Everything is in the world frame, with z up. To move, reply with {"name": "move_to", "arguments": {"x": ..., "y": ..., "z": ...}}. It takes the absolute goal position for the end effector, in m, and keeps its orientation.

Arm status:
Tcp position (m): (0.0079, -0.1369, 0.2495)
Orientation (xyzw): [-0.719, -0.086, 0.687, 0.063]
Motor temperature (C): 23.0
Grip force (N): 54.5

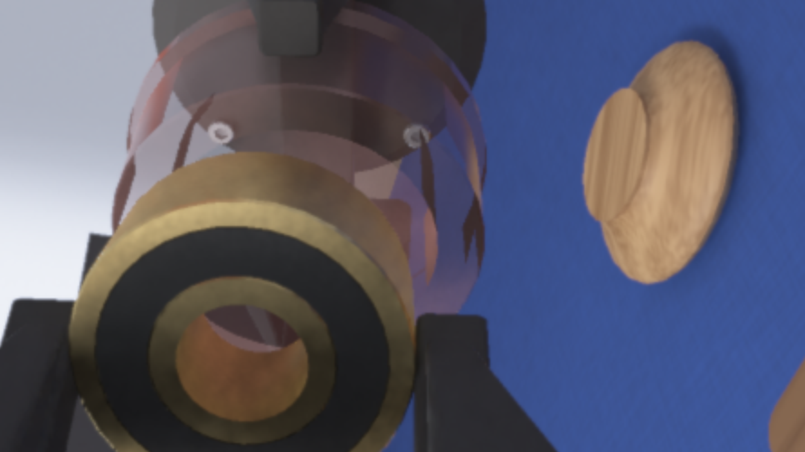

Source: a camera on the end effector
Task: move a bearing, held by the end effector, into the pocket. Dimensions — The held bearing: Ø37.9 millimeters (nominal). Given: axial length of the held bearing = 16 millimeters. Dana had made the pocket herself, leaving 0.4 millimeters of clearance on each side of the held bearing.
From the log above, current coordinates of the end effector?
(0.0079, -0.1369, 0.2495)
